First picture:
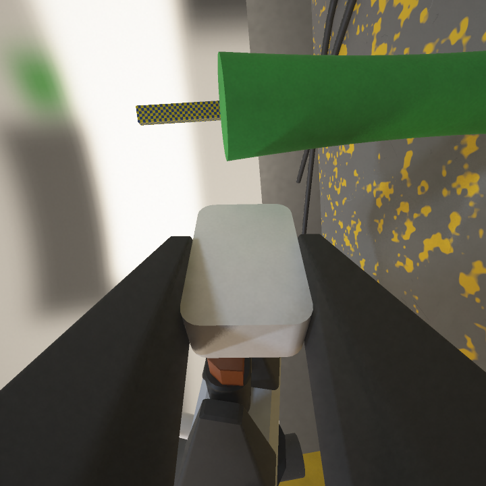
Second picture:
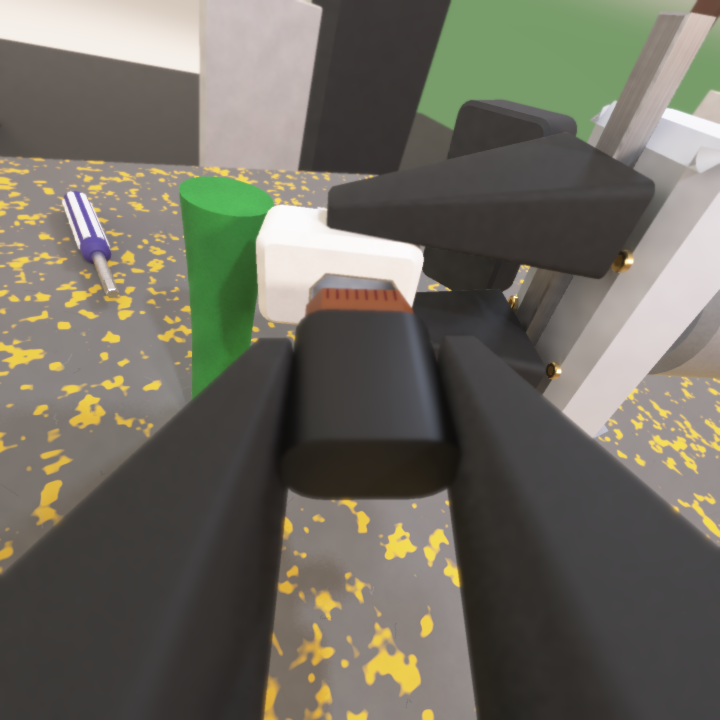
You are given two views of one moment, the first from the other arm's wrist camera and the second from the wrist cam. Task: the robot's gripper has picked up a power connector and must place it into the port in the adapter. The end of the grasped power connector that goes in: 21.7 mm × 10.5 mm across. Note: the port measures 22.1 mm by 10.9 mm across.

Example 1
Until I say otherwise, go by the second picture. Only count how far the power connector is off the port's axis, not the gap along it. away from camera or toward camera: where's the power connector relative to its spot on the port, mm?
toward camera, 7 mm
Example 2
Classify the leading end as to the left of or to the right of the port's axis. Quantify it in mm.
right, 1 mm
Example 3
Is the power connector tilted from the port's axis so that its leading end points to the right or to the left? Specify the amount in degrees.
left, 2.1°
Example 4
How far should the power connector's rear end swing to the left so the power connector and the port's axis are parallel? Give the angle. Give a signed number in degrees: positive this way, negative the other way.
+2.1
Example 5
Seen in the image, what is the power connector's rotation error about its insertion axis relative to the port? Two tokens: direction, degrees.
anticlockwise 3.5
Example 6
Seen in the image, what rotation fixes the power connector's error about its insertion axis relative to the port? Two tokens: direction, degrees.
clockwise 3.5
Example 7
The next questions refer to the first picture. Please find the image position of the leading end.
x=227, y=334
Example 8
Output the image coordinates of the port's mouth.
x=250, y=306
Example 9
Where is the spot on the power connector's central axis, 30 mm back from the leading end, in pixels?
x=231, y=376
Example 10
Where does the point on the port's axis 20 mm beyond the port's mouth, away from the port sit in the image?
x=250, y=342
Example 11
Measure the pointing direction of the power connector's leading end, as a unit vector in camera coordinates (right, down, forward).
[-0.02, -0.75, -0.66]
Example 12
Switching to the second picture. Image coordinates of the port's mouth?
x=356, y=297
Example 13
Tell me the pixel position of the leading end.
x=359, y=310
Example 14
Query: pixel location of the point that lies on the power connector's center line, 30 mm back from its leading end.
x=368, y=425
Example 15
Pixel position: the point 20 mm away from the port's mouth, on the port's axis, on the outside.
x=356, y=350
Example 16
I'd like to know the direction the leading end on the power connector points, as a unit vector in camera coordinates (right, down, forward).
[-0.04, -0.68, 0.73]
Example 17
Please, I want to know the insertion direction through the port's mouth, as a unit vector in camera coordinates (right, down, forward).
[-0.01, -0.67, 0.74]
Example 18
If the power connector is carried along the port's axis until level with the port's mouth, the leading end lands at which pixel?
x=358, y=272
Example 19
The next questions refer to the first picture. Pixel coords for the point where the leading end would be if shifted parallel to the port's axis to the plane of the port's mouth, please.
x=224, y=305
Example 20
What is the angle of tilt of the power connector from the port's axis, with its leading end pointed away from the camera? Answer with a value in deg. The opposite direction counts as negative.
+2.1
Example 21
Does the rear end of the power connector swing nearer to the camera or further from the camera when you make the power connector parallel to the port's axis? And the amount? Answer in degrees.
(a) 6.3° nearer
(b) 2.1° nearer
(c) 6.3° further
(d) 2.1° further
d
